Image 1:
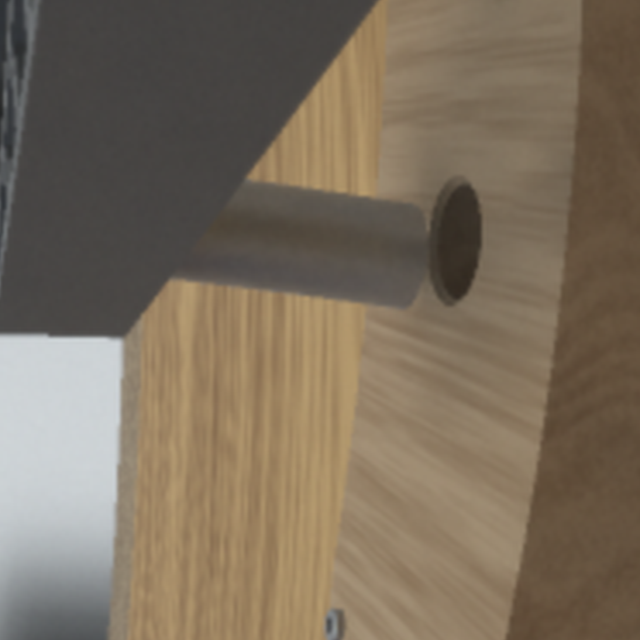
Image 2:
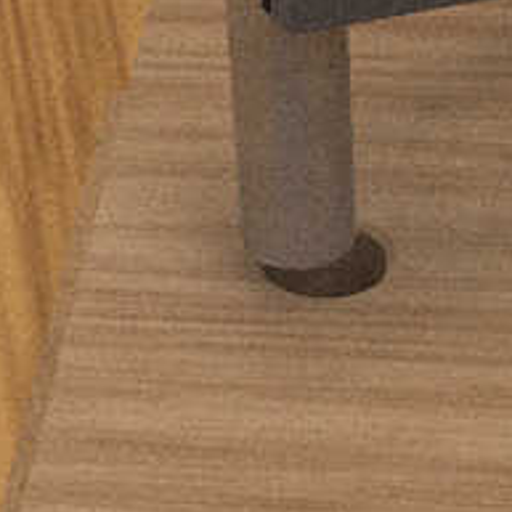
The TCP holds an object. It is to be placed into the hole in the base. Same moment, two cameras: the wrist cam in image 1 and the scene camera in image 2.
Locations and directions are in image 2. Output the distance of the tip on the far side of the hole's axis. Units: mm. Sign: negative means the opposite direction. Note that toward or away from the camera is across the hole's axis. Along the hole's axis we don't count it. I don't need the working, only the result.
-2.1
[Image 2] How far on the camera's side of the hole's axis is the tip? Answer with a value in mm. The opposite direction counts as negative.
2.1
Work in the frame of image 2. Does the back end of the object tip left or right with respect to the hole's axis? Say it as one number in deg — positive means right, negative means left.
-1
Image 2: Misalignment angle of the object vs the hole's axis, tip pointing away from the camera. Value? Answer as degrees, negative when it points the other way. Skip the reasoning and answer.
-2
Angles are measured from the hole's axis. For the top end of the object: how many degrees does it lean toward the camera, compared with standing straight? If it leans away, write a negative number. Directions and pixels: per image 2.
-2°
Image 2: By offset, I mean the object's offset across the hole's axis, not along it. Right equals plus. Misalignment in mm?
-2.7 mm
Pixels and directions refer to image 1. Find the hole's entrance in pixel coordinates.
(453, 240)
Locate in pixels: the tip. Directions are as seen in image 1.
(407, 256)
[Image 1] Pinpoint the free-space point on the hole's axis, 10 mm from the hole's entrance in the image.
(366, 229)
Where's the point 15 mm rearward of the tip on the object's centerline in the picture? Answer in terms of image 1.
(273, 237)
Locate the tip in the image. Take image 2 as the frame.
(299, 236)
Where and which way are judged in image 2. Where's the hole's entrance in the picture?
(326, 255)
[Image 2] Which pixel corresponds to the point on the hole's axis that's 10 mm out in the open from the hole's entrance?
(325, 173)
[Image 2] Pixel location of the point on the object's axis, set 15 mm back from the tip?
(291, 105)
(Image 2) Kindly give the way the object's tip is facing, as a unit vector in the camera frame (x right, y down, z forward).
[0.09, 0.76, 0.65]
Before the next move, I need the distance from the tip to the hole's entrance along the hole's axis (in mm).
4.1
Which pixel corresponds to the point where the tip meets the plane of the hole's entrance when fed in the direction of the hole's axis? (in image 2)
(299, 269)
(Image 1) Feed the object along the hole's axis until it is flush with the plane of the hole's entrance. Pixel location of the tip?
(442, 260)
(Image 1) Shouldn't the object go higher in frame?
Yes
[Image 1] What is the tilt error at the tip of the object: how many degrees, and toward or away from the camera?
2° toward the camera
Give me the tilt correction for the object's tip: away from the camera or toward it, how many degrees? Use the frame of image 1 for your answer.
Away from the camera, 2°
